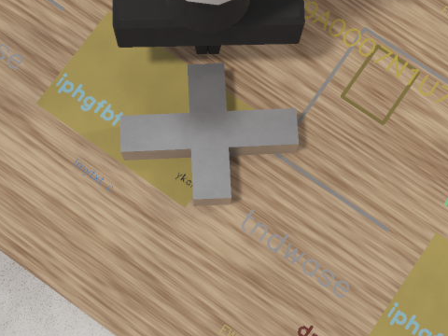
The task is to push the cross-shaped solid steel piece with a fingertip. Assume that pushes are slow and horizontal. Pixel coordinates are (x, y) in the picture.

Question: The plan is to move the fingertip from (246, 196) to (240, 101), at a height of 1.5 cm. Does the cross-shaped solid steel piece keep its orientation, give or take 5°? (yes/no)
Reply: no
